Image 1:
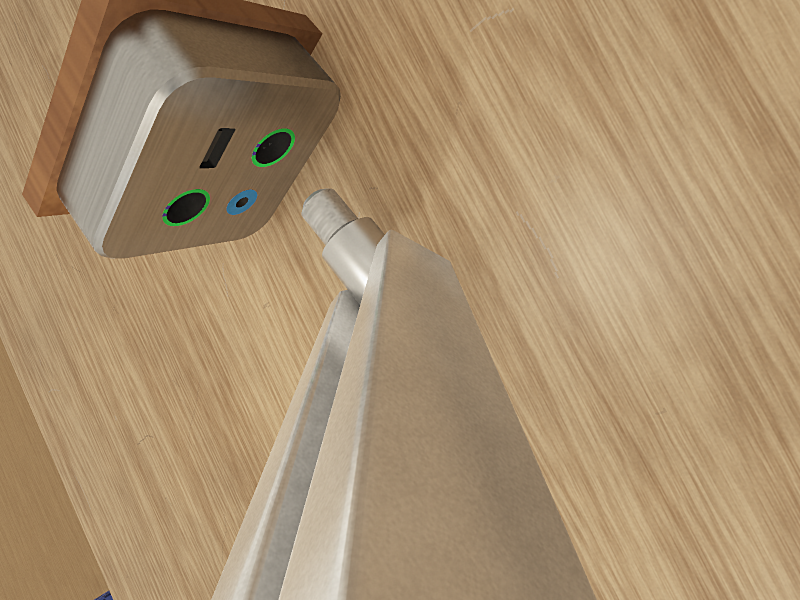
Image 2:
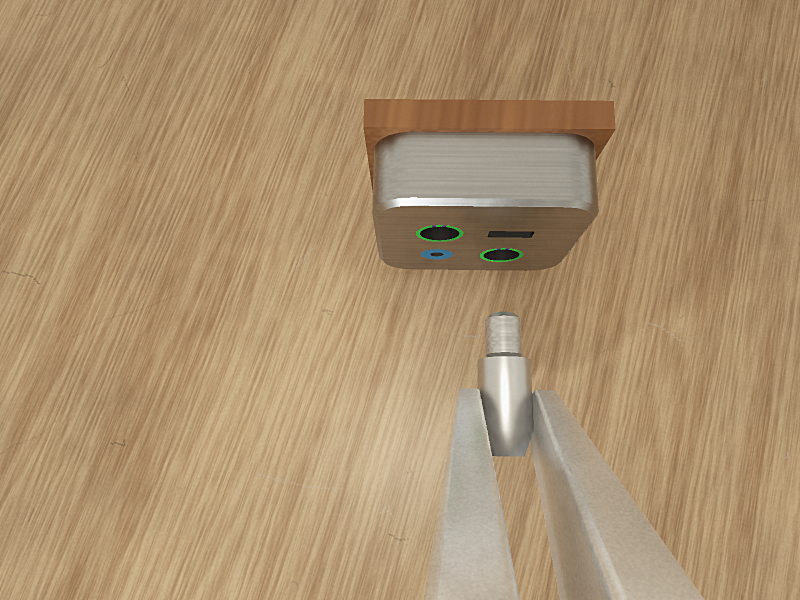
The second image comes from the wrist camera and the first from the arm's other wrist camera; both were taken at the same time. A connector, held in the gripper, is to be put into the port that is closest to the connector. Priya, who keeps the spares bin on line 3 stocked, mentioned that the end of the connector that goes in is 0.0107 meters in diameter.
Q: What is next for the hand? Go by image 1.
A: It's lined up and straight, so slide it straight in.
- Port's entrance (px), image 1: [273, 148]
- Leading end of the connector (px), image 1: [315, 199]
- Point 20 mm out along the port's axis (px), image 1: [317, 202]
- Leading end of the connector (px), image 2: [502, 314]
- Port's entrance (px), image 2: [501, 255]
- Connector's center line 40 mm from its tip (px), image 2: [506, 450]
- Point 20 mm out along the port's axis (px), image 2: [502, 318]
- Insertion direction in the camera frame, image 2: [0.02, -0.97, 0.24]
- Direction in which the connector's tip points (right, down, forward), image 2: [0.01, -0.97, 0.24]
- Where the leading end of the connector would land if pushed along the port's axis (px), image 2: [501, 255]
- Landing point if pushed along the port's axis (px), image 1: [273, 148]
